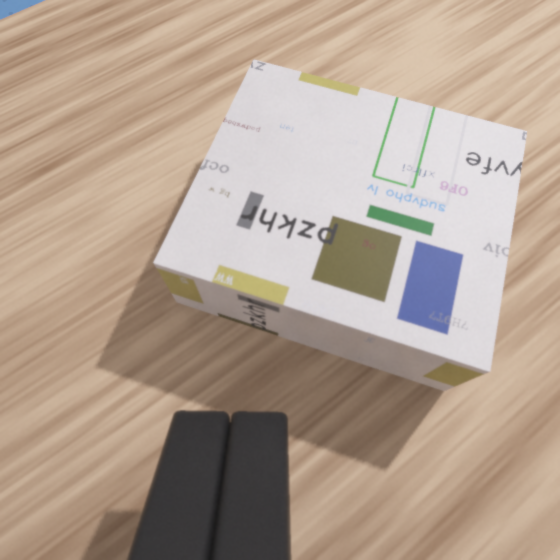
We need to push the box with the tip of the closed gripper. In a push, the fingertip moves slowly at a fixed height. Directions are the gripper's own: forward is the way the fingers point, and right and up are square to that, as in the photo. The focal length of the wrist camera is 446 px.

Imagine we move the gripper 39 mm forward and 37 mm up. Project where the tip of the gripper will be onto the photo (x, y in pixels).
(240, 240)

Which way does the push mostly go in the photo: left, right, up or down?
up

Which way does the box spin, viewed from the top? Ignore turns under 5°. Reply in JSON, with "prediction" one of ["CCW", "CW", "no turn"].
{"prediction": "CW"}
